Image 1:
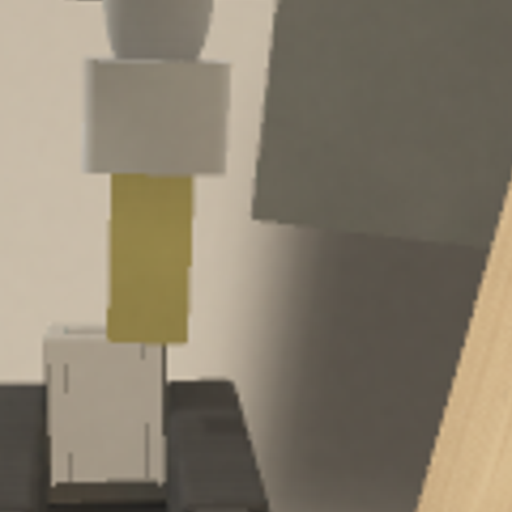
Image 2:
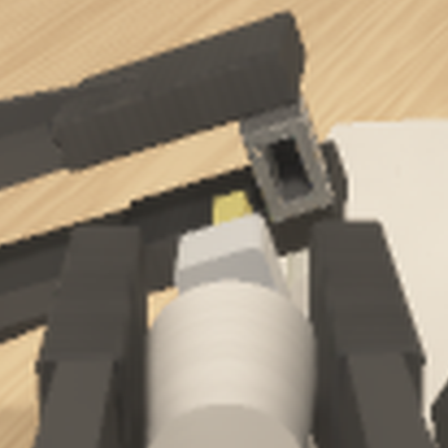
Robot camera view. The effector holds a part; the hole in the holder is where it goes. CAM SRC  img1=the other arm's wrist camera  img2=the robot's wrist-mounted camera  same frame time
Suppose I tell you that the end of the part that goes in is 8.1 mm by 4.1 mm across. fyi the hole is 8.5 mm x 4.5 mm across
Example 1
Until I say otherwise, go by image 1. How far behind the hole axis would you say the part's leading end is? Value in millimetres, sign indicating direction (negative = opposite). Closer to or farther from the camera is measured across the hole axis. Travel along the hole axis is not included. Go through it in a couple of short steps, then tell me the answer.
Image 1: leading end at x=146, y=339, hole at x=105, y=329
Image 2: leading end at x=239, y=220, hole at x=288, y=171
Let g be the gap along the axis, d the offset away from image 1's camera, and s the offset to the right in image 1
s ≈ 4.3 mm
In image 1 it looks -1.1 mm out along the axis: 0.98 g + 0.18 d = -1.1
In image 2 it looks -7.6 mm across the axis (right is positive): 0.99 d + 0.15 s = -7.6
Solving: g = 0.4 mm, d = -8.3 mm
Answer: -8.3
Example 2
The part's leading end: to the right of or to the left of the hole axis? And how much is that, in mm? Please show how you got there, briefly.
Leading end at x=146, y=339, hole at x=105, y=329
Gap along the axis ≈ 0.4 mm
Pushed straight in, it lands at x=146, y=343
Its miss has a component of 41.2 px to the right
Scale that way ≈ 9.49 px/mm
Offset = 41.2 / 9.49 = 4.3 mm
Answer: Right, 4.3 mm
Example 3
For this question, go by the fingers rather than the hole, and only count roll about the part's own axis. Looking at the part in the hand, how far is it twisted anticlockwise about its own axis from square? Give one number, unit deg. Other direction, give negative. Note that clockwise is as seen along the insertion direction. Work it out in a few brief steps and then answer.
Across its leading end, its midline runs from x=108, y=338 to x=184, y=340
Square in the fingers, that would run from x=110, y=335 to x=183, y=342
So it's rolled about 18° anticlockwise
Answer: 18
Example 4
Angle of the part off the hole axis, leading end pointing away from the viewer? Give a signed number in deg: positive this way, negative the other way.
3
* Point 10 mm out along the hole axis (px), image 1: x=103, y=237
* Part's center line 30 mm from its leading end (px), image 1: x=157, y=34
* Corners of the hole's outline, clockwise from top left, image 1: x=66, y=326, x=143, y=325, x=145, y=332, x=65, y=333
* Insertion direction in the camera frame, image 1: [0.02, 0.96, 0.27]
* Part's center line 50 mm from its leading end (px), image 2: x=229, y=401
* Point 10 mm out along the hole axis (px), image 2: x=291, y=194
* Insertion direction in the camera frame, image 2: [0.00, -0.42, 0.91]
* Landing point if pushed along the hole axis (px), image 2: x=239, y=219
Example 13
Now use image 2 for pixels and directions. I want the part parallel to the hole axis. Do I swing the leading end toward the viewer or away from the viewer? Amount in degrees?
Away, 3°
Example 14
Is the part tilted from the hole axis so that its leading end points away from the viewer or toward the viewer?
Toward
